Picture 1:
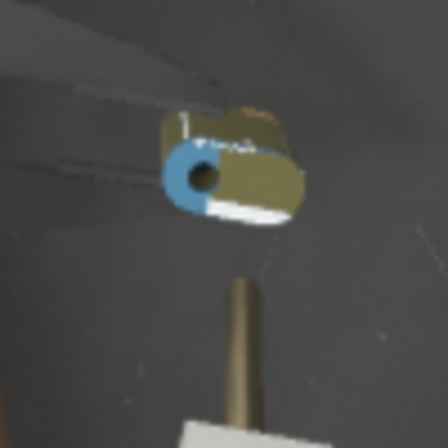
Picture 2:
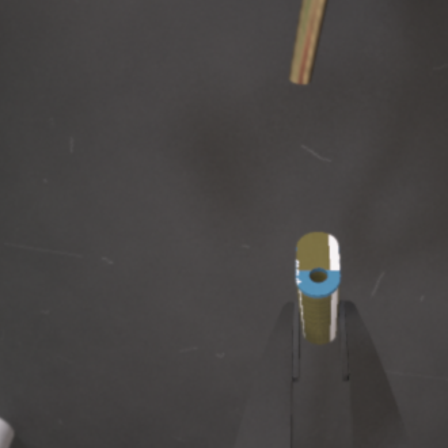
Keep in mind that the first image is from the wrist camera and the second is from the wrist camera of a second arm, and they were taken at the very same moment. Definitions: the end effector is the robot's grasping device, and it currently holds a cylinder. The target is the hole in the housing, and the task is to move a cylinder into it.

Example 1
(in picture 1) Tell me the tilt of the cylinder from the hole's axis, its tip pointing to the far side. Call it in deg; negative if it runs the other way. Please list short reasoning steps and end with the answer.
Tip at [244, 291]
30 mm back along its center line: [243, 421]
If it were straight, that would be at [261, 381]
The difference has a component of 38.2 px to the far side
At about 7.45 px/mm, that's 38.2 / 7.45 = 5.1 mm
Its back end leans asin(5.1 / 30) = 10° that way, so its tip points to the near side
So: -10
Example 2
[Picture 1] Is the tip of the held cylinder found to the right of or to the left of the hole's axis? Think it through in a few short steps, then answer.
Tip at [244, 291], hole at [203, 177]
Gap along the axis ≈ 66.5 mm
Pushed straight in, it lands at [219, 166]
Its miss has a component of 17.6 px right
Scale that way ≈ 5.31 px/mm
Offset = 17.6 / 5.31 = 3.3 mm
So: Right
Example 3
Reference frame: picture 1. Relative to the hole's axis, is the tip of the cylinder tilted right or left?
Right
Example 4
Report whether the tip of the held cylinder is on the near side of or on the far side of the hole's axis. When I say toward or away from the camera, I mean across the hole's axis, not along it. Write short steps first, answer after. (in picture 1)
Picture 1: tip at [244, 291], hole at [203, 177]
Picture 2: tip at [300, 78], hole at [318, 275]
Let g be the gap along the axis, d the offset away from picture 1's camera, and s the offset to the right in picture 1
s ≈ 3.3 mm
In picture 1 it looks 16.7 mm out along the axis: 0.28 g + 0.96 d - 0.02 s = 16.7
In picture 2 it looks 41.7 mm out along the axis: 0.6 g + 0.29 d + 0.75 s = 41.7
Solving: g = 66.3 mm, d = -1.9 mm
So: Near side
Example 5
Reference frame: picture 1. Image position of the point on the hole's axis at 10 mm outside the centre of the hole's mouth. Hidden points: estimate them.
[205, 192]
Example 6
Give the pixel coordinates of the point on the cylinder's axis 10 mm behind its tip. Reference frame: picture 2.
[307, 36]
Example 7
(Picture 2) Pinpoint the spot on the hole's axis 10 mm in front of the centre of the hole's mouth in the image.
[318, 255]
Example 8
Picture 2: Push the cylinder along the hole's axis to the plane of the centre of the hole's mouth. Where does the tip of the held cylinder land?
[310, 269]
